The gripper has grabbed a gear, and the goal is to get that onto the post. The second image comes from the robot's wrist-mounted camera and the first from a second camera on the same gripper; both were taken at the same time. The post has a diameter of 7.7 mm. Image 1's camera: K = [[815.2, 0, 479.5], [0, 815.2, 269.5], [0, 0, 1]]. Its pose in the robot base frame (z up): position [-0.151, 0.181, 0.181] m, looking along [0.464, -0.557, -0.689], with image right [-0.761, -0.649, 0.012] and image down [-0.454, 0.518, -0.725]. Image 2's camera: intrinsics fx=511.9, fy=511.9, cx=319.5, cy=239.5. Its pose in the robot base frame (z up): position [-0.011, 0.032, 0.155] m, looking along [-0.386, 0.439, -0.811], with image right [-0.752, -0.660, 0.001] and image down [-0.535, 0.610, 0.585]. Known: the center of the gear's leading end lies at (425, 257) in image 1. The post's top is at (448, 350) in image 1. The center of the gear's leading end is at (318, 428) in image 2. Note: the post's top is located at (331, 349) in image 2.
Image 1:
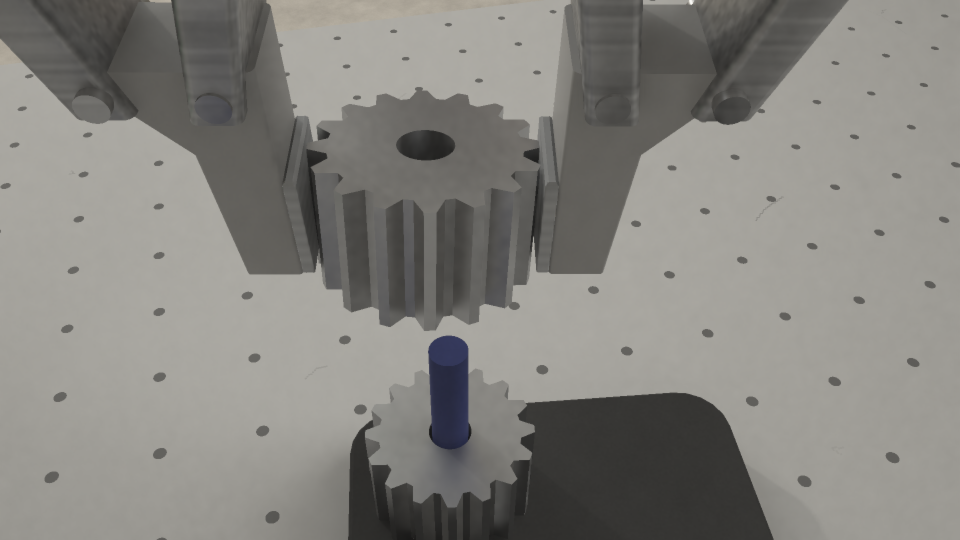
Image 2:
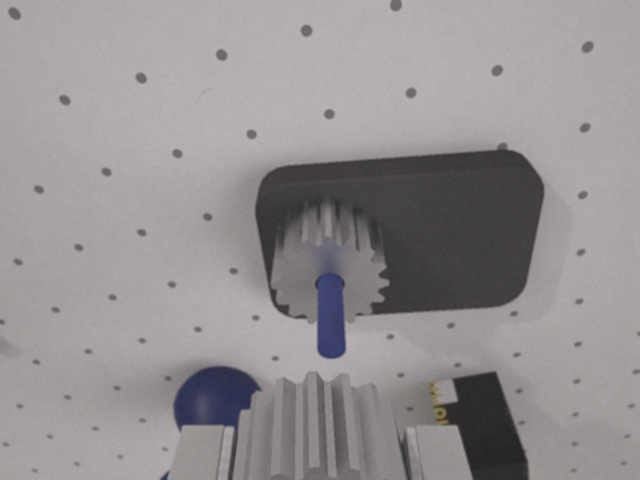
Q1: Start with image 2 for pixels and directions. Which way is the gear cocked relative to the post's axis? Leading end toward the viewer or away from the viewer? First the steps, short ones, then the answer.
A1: Leading end at (318, 428)
10 mm back along its center line: (319, 467)
If it were straight, that would be at (318, 470)
The difference has a component of 1.9 px toward the viewer
At about 2.62 px/mm, that's 1.9 / 2.62 = 0.7 mm
Its rear end leans asin(0.7 / 10) = 4° that way, so its leading end points away from the viewer
=> Away
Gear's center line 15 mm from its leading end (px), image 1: (425, 184)
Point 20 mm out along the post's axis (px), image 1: (446, 275)
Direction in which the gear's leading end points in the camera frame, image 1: [-0.04, 0.77, 0.63]
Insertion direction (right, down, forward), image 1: [-0.01, 0.72, 0.69]
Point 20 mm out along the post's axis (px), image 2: (333, 414)
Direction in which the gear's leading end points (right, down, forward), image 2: [-0.03, -0.52, 0.85]
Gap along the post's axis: 23.8 mm
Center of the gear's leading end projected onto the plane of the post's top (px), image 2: (318, 348)
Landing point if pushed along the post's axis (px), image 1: (430, 349)
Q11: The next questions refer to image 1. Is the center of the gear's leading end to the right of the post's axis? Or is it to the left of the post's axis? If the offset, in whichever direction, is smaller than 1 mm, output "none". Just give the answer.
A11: Left
